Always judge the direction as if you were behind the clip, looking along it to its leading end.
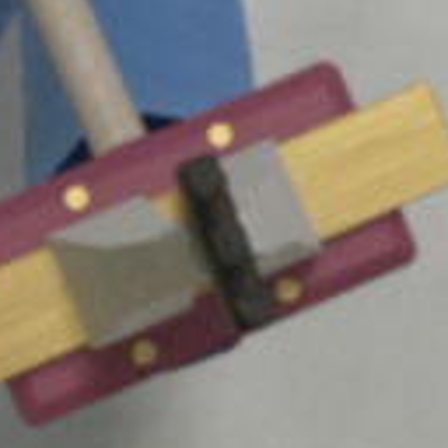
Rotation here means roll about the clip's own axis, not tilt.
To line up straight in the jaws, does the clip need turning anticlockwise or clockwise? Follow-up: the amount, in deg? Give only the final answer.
4.1° clockwise
